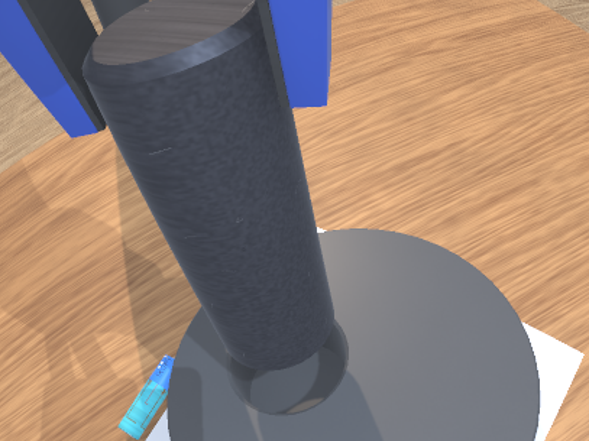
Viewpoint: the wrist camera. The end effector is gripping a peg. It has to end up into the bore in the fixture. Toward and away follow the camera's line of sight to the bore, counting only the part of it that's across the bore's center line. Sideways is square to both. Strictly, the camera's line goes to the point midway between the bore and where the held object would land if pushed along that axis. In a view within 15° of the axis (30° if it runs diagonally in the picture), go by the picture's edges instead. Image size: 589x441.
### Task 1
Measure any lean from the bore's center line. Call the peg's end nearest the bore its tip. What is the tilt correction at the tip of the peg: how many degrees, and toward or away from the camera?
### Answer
4° away from the camera
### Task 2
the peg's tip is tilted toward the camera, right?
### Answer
yes
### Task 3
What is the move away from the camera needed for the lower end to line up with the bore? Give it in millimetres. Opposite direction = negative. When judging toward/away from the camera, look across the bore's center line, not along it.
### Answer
-0.1
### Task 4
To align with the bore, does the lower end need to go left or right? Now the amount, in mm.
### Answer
left, 1.2 mm
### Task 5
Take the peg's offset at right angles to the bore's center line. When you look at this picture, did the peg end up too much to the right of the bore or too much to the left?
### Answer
right
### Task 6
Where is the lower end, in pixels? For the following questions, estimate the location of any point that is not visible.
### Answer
[278, 324]
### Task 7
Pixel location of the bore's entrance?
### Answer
[286, 356]
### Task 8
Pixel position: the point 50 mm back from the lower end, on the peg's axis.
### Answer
[221, 168]
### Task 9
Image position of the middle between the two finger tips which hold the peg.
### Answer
[195, 92]
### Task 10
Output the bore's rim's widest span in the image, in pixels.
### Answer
118 px
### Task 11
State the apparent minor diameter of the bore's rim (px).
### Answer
103 px
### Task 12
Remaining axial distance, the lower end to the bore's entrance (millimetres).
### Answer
16.9 mm
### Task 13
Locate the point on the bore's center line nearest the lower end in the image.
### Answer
[273, 326]
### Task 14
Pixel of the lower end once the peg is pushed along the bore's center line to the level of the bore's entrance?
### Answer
[290, 354]
